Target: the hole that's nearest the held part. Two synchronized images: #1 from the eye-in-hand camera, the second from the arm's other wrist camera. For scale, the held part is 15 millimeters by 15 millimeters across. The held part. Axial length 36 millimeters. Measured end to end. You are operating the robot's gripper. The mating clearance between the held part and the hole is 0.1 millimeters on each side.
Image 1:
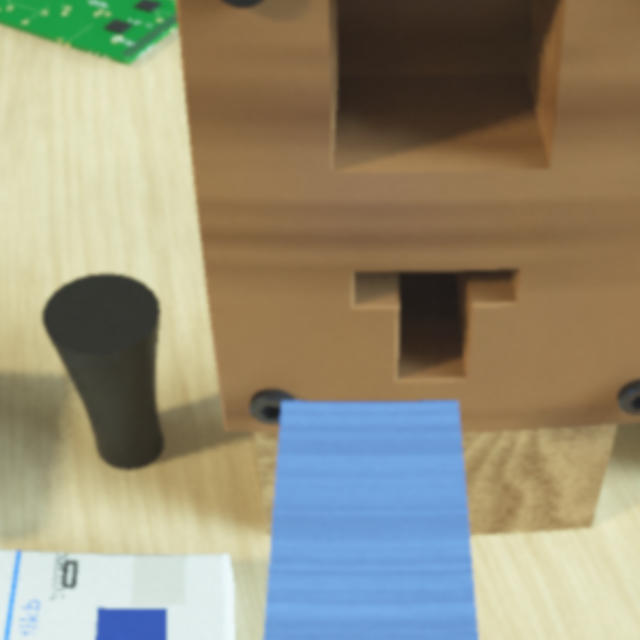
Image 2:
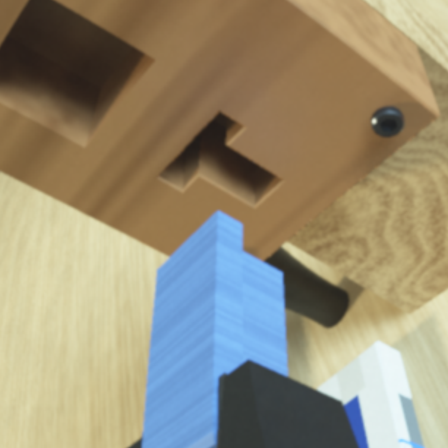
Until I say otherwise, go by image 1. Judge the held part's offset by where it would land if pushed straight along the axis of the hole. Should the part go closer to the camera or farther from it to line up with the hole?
Closer
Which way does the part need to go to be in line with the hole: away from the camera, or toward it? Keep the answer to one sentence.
It needs to go toward the camera.
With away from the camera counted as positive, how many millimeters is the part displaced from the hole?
4 mm
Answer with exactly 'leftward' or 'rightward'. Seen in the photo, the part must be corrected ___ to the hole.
rightward
